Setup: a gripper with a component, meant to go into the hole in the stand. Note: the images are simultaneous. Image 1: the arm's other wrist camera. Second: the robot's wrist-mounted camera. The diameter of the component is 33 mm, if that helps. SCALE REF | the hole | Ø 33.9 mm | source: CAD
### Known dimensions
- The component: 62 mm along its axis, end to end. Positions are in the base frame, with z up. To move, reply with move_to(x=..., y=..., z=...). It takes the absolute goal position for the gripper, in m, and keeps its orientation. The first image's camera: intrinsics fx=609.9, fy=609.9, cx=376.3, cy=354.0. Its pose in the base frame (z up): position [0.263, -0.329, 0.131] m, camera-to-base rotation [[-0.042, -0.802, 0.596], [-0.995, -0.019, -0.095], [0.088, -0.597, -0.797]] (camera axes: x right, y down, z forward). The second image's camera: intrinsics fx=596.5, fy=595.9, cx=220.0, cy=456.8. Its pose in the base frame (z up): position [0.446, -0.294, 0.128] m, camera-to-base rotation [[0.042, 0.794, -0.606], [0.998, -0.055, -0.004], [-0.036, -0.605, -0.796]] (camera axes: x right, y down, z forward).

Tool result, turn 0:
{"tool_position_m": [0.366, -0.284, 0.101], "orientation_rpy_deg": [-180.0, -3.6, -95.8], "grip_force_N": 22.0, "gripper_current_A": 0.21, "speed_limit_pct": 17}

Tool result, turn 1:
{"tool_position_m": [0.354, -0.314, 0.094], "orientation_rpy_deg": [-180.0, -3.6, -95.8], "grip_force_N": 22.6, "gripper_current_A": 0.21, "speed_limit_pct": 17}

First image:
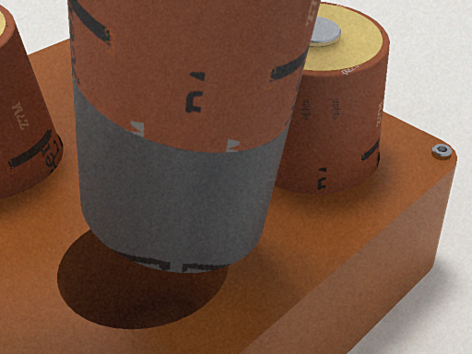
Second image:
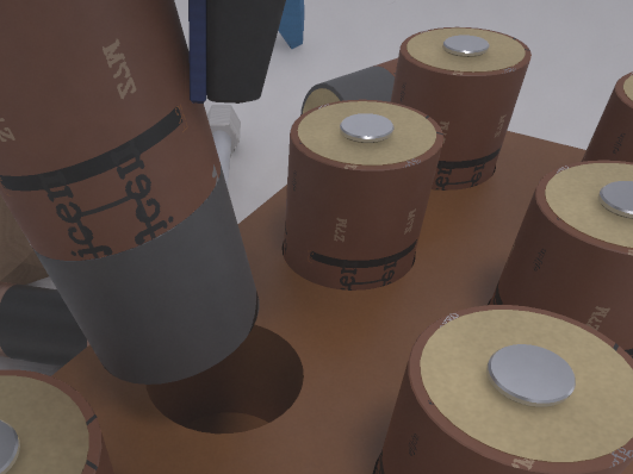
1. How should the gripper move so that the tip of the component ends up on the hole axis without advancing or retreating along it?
move_to(x=0.353, y=-0.305, z=0.094)
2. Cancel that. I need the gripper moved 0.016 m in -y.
move_to(x=0.354, y=-0.330, z=0.094)
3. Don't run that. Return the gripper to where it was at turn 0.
move_to(x=0.366, y=-0.284, z=0.101)
